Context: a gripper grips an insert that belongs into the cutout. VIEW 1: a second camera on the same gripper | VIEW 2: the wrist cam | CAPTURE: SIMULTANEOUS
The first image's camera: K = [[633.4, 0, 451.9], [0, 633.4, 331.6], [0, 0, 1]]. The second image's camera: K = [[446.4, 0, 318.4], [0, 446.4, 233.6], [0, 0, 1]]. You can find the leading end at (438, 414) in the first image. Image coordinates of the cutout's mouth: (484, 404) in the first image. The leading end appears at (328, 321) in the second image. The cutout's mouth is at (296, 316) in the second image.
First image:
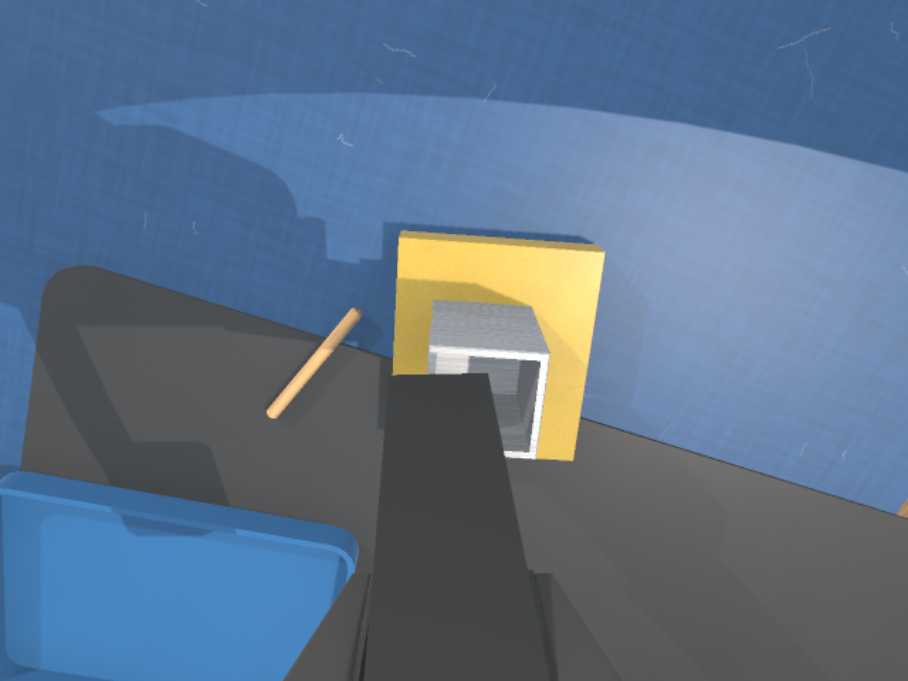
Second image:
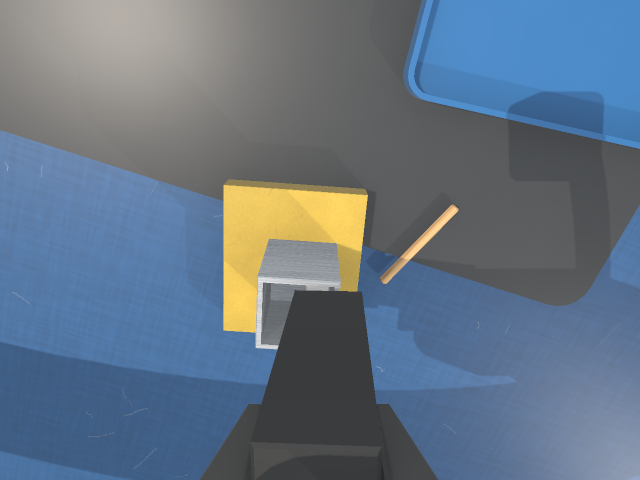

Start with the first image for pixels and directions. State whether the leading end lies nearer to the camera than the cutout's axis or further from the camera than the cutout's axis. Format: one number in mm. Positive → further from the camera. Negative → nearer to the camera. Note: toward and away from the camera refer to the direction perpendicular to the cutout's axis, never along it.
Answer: 0
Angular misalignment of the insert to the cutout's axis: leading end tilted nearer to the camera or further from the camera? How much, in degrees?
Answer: Nearer, 7 degrees
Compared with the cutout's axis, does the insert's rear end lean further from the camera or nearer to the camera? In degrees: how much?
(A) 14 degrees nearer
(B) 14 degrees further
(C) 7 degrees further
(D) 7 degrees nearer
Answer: C
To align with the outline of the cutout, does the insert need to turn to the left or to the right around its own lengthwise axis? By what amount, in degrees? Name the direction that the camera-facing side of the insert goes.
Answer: Right, 4 degrees
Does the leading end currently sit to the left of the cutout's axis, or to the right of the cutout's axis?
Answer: Left
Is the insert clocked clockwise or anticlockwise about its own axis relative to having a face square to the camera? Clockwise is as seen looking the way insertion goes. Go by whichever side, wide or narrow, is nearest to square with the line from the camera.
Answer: Clockwise
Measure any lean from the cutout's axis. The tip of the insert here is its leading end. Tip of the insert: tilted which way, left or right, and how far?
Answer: 3° to the left
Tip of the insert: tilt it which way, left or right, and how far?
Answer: 3° to the right
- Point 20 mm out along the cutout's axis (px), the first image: (488, 441)
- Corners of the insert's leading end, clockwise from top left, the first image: (392, 376), (484, 374), (482, 449), (395, 451)
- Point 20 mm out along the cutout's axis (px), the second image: (294, 345)
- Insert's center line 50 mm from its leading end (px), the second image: (322, 397)
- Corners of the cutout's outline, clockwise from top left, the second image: (262, 282), (334, 287), (328, 348), (260, 344)
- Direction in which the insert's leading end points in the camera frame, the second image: [0.05, -0.22, 0.97]
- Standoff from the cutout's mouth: 5 mm
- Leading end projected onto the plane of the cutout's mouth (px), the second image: (327, 315)
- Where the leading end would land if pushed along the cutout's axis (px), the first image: (439, 406)
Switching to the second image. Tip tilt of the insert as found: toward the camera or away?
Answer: As found, the tip is tilted 6° away from the camera.
